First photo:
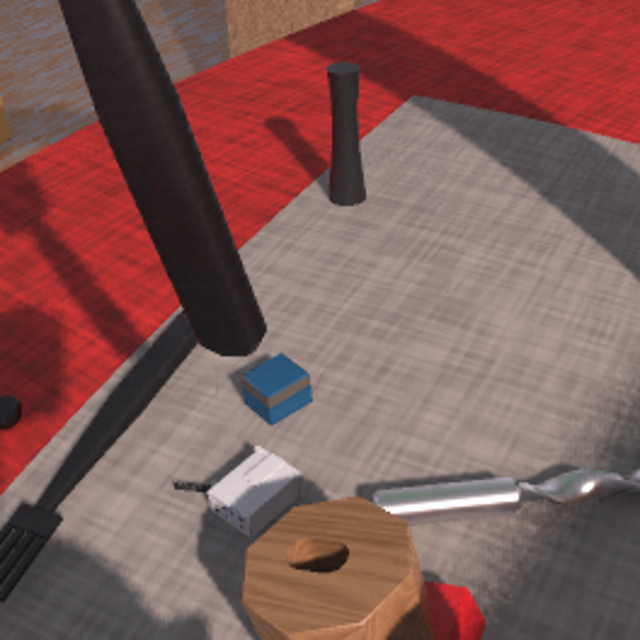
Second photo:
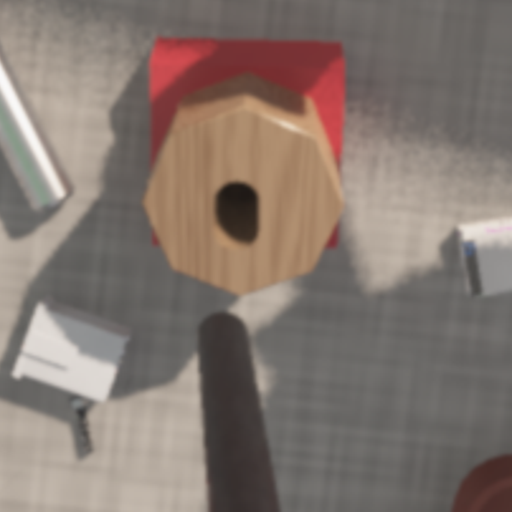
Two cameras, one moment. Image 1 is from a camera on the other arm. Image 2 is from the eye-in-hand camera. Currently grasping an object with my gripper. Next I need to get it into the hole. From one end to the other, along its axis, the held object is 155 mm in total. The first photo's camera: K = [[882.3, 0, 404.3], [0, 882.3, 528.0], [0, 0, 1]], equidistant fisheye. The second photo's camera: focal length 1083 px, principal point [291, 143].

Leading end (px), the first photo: [238, 347]
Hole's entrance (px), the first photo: [317, 555]
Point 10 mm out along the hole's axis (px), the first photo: [306, 529]
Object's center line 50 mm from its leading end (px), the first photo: [154, 148]
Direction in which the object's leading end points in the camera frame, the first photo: [0.19, 0.59, 0.78]
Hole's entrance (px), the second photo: [236, 215]
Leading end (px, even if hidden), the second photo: [222, 343]
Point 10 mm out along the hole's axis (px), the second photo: [235, 230]
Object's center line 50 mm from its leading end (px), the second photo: [241, 499]
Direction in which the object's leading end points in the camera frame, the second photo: [-0.11, -0.25, 0.96]
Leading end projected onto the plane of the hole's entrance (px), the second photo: [234, 215]
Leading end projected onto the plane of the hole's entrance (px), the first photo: [317, 553]
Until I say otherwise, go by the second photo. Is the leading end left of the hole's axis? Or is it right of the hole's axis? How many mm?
0 mm
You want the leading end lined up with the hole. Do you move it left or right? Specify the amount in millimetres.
0 mm
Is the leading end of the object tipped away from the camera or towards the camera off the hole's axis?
Away
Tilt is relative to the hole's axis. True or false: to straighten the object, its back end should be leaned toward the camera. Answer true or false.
false
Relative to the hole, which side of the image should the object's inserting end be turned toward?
Right
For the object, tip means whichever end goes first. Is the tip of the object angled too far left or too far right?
Too far left
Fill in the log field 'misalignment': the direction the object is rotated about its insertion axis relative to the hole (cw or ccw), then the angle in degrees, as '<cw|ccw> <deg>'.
ccw 4
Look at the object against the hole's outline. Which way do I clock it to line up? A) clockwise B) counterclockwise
A
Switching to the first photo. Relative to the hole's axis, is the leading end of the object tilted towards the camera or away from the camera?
Away
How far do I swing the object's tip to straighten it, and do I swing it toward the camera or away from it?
5°, toward the camera
